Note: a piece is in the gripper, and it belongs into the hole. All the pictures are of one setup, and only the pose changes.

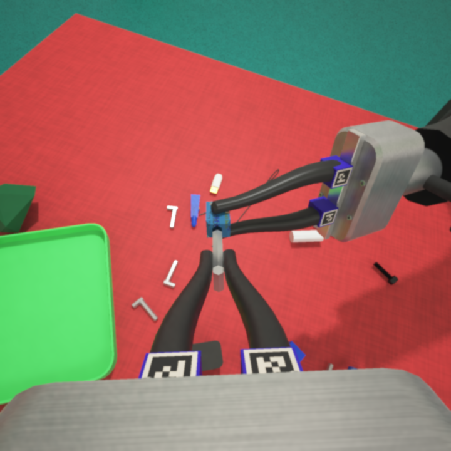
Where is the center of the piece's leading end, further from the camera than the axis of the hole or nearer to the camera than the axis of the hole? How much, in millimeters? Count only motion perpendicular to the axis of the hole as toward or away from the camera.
0.0 mm

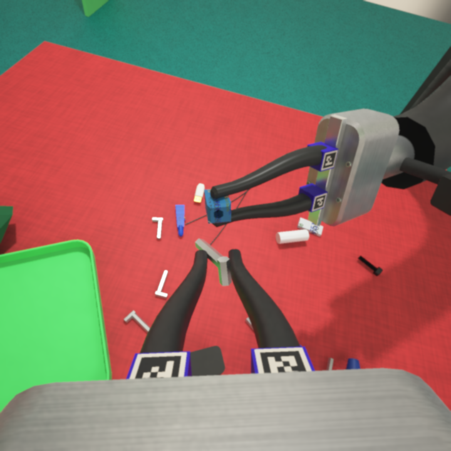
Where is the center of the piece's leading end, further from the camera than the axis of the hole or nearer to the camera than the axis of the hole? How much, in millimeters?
12.2 mm further
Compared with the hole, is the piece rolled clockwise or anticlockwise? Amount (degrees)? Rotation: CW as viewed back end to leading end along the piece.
0°

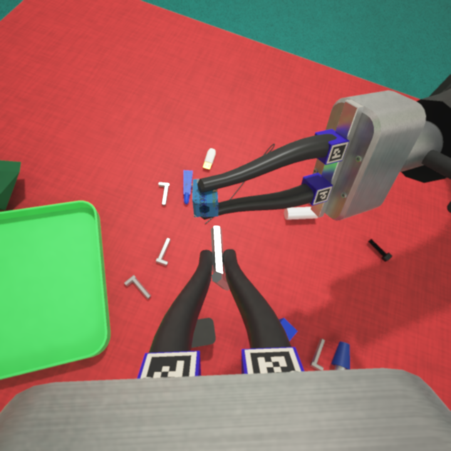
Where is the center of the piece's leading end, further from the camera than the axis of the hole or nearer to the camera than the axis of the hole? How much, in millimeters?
10.5 mm further

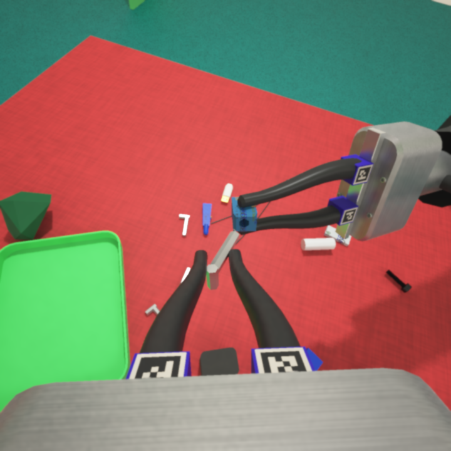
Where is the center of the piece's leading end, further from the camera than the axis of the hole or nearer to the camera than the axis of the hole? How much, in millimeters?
0.8 mm further

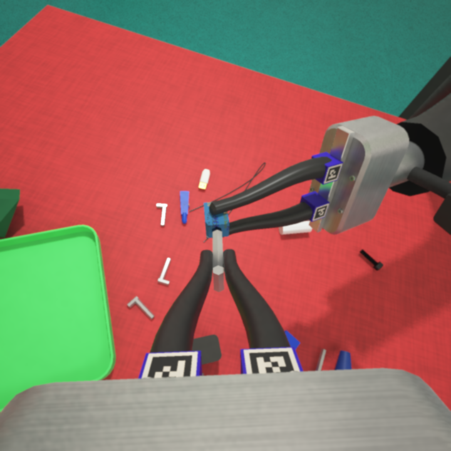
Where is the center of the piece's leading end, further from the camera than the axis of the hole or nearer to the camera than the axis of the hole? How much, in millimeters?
3.6 mm nearer

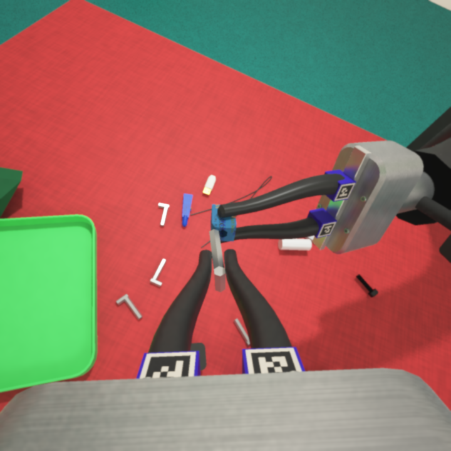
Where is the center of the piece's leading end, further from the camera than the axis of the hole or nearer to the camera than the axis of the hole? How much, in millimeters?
2.6 mm nearer

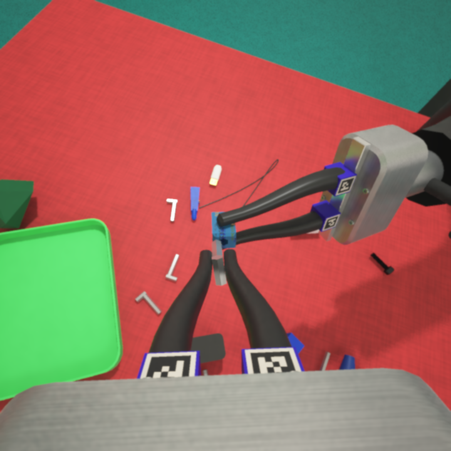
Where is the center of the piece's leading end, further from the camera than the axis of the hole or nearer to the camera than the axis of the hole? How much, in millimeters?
0.2 mm nearer

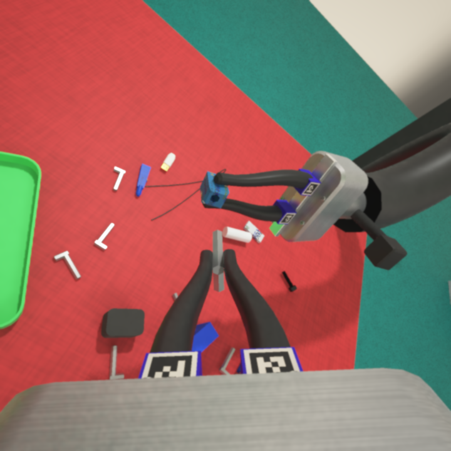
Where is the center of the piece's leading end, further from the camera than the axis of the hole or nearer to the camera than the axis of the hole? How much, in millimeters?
3.1 mm further
